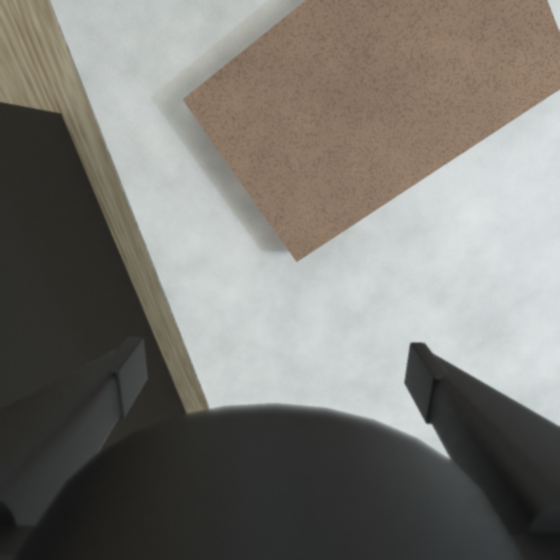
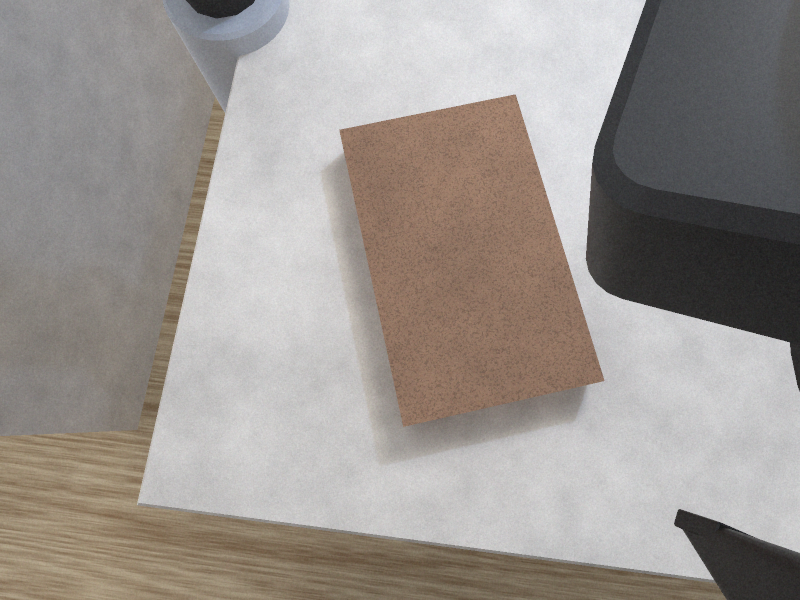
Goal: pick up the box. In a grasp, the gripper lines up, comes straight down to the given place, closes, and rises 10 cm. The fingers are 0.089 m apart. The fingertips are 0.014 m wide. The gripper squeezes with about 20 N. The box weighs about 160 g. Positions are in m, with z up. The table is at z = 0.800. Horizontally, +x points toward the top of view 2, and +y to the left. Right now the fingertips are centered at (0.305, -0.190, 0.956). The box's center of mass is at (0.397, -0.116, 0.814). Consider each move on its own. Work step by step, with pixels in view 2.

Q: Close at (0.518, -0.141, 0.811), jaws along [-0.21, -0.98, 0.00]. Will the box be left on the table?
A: Open fingertips: (429, 81) and (554, 103)
Their height above the table: 0.011 m
Way in: clear.
Between the pads: nothing. They close 0.004 m to the side of it.
Answer: Yes

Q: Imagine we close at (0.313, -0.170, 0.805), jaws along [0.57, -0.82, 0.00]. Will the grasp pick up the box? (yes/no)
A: Open fingertips: (492, 429) and (604, 347)
Their height above the table: 0.005 m
Way in: clear.
The fingers overlap it by 0.023 m from their tips.
They meet a corner or a slope.
That's too steep for friction to hold.
Answer: no
